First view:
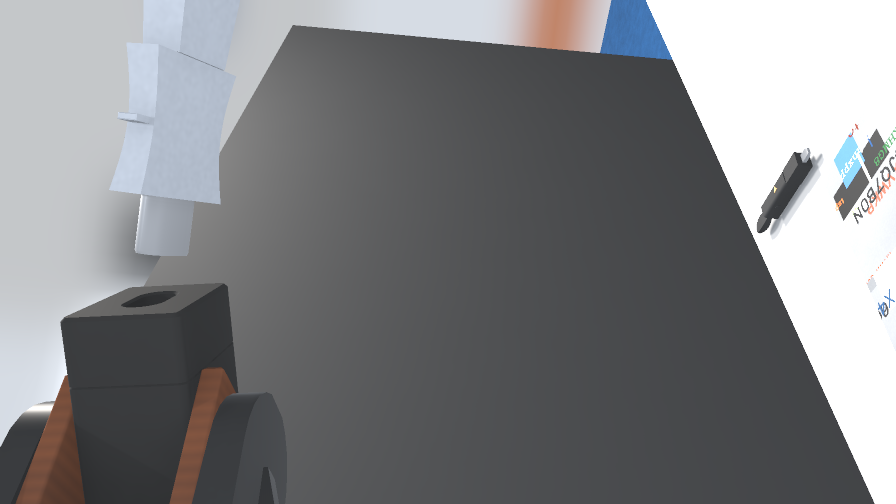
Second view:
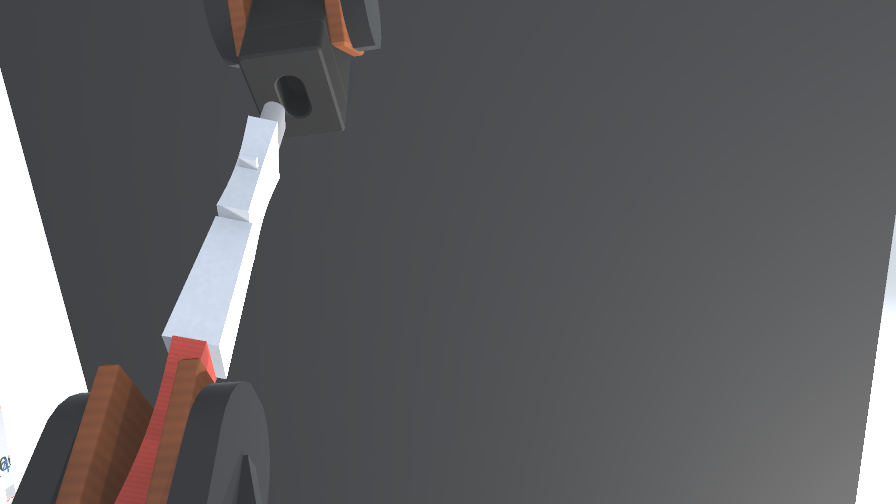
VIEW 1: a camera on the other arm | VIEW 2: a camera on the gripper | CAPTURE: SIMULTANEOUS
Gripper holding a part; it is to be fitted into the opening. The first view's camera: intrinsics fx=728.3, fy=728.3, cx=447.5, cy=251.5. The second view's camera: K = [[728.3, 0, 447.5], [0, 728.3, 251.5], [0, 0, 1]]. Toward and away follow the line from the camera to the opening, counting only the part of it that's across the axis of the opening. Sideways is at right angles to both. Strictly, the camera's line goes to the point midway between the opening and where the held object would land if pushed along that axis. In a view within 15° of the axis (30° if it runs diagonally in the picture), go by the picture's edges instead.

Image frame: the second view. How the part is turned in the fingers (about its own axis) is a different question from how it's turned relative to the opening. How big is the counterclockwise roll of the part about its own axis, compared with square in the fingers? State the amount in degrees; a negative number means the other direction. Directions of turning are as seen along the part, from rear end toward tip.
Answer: -14
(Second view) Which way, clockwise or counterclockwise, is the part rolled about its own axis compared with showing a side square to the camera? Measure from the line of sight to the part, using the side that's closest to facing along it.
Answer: counterclockwise
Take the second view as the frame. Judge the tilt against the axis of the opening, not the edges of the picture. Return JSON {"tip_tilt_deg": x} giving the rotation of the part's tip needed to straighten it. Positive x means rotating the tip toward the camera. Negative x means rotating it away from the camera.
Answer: {"tip_tilt_deg": -11}
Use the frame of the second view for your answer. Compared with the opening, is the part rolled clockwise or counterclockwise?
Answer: clockwise
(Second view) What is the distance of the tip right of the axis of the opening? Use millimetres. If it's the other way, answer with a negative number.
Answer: -2.1
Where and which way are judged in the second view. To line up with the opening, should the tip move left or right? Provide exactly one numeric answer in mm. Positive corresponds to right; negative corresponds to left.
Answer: 2.1
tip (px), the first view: (161, 254)
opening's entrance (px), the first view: (151, 298)
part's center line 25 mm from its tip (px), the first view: (190, 17)
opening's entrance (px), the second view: (293, 97)
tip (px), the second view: (275, 116)
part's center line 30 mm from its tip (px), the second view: (214, 300)
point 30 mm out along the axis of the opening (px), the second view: (269, 250)
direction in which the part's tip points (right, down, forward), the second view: [0.12, -0.84, 0.53]
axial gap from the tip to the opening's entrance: 4.9 mm
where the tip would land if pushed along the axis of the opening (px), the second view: (278, 95)
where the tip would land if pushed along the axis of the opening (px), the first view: (166, 299)
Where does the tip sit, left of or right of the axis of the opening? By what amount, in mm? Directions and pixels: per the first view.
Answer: right, 1.6 mm
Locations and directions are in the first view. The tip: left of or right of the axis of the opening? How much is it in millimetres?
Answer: right, 1.6 mm
